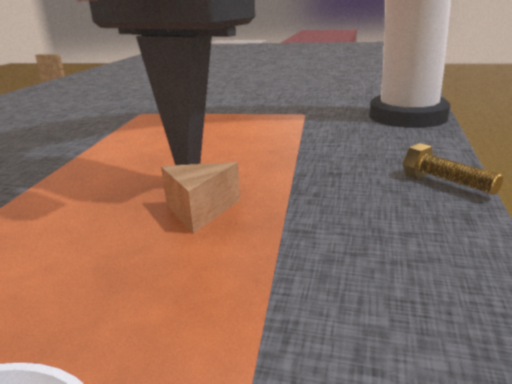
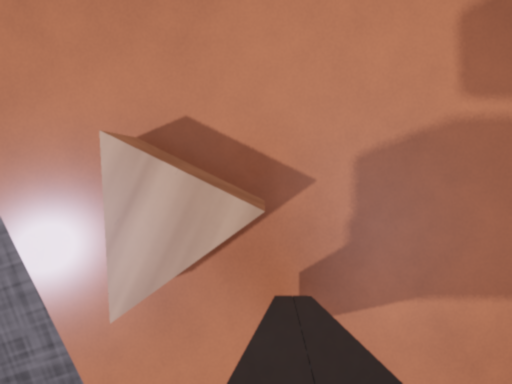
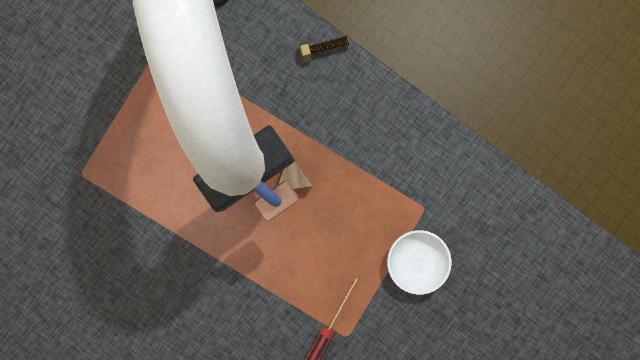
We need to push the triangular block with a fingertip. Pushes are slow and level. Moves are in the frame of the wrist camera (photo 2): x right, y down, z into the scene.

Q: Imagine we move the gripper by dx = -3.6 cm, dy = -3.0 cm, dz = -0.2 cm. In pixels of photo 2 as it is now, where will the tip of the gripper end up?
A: (183, 228)

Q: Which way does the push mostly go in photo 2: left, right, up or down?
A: left

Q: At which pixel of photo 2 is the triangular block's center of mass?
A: (170, 215)

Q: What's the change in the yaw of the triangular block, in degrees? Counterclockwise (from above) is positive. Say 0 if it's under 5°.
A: 0

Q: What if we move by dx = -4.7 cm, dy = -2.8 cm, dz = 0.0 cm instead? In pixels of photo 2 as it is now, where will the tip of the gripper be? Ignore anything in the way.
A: (152, 233)
